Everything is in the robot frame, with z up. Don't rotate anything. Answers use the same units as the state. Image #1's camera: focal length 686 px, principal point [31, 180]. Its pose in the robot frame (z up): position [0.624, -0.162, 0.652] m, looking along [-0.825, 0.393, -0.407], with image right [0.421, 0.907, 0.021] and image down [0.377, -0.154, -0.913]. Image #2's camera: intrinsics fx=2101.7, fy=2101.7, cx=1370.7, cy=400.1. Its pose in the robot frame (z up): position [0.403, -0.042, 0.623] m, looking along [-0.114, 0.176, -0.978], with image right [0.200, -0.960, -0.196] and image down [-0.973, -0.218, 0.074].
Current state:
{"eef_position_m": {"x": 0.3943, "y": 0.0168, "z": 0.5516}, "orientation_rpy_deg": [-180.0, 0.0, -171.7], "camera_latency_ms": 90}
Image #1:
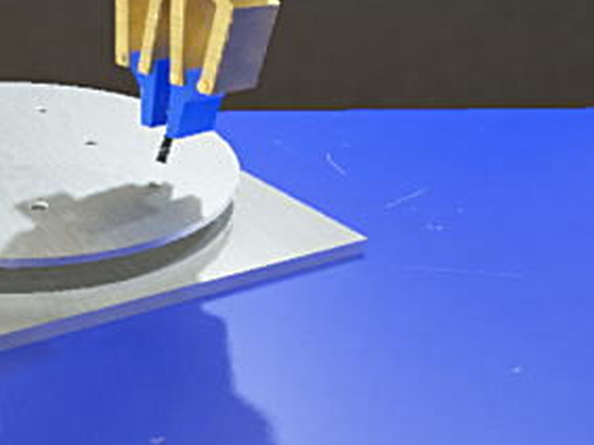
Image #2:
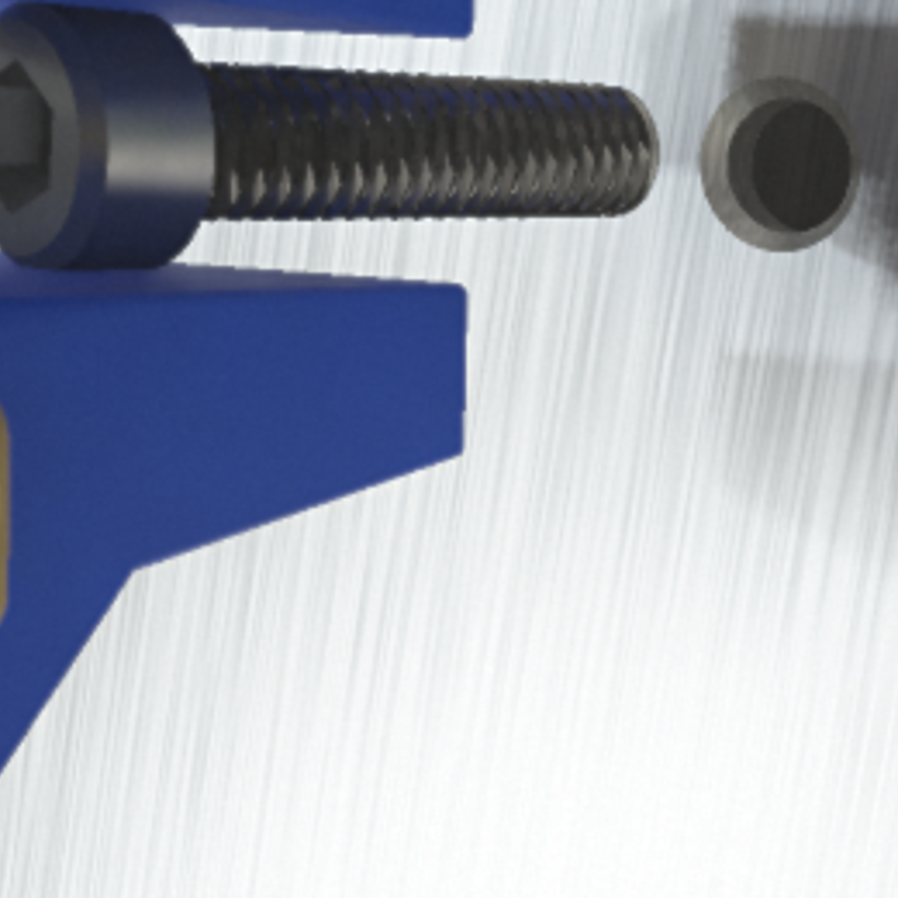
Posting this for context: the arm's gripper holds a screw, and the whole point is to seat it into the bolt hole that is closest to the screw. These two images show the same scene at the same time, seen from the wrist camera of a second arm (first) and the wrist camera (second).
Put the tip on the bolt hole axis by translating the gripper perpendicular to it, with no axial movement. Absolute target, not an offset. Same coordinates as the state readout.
{"x": 0.3946, "y": 0.0139, "z": 0.5516}

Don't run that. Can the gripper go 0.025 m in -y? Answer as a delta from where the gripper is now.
{"x": 0.0000, "y": -0.0250, "z": 0.0000}
